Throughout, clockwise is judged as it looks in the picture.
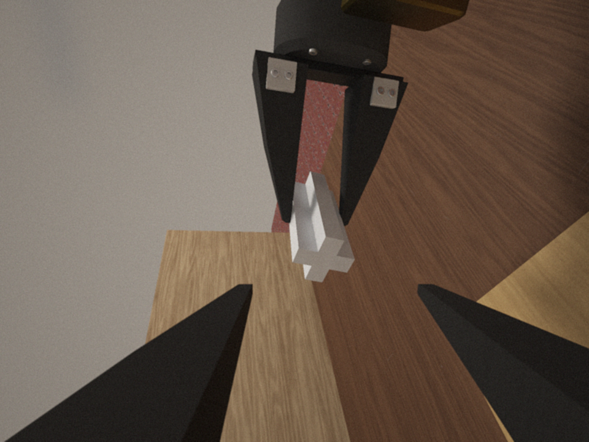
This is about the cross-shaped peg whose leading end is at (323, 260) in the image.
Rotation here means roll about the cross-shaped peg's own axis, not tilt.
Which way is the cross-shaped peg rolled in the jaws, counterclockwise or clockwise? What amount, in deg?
Clockwise, 7°
